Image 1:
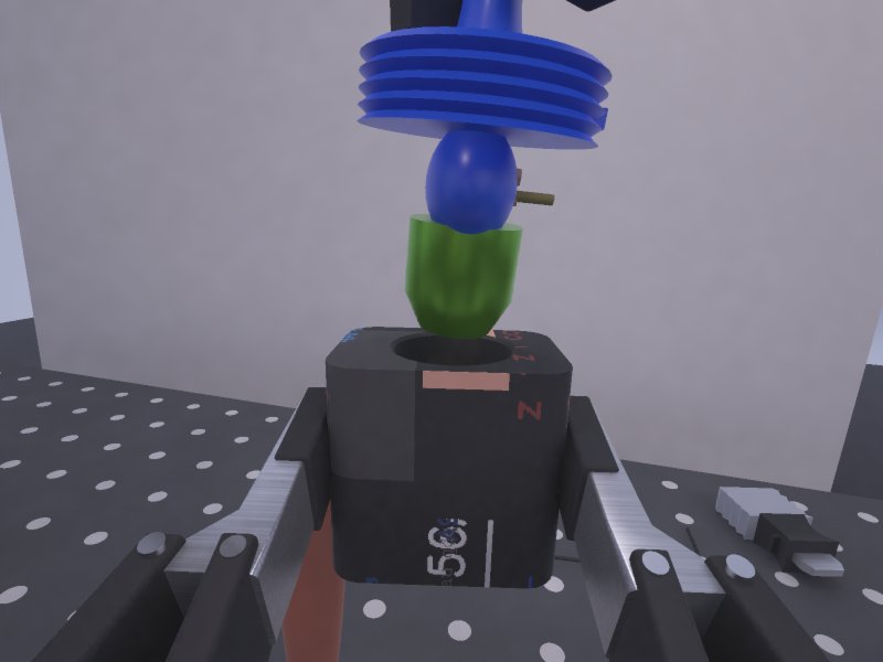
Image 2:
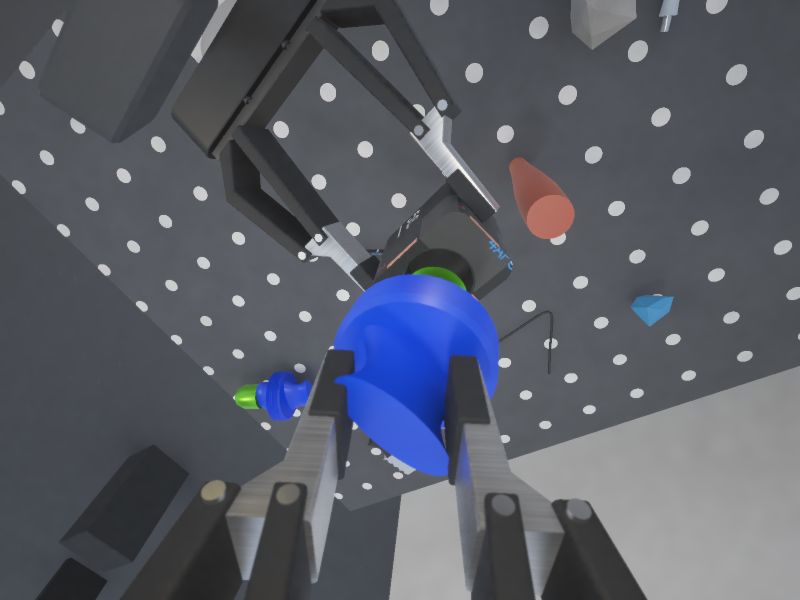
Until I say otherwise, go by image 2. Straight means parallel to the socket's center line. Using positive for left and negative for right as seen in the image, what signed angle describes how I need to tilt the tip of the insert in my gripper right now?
7°
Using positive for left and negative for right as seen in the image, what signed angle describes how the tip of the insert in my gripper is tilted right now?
-7°
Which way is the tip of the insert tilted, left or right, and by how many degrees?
Right, 7 degrees
